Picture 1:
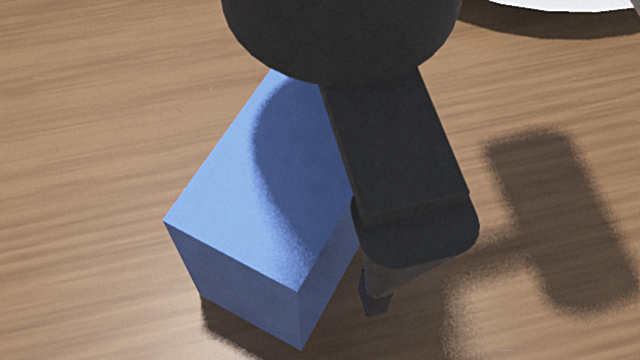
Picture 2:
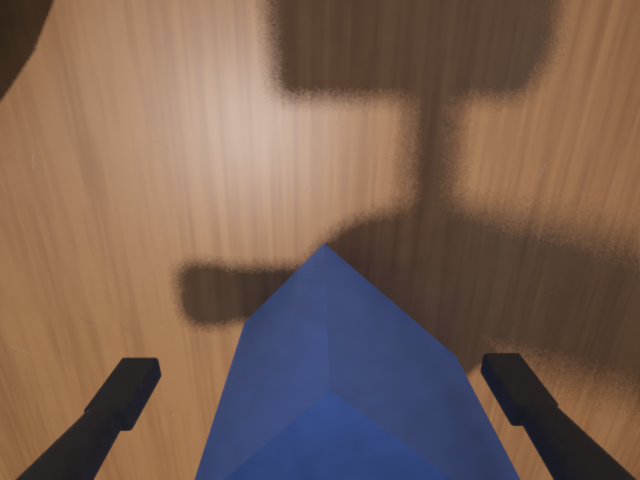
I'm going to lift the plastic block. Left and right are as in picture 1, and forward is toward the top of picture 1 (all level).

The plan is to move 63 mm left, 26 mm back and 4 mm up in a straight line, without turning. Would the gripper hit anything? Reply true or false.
true
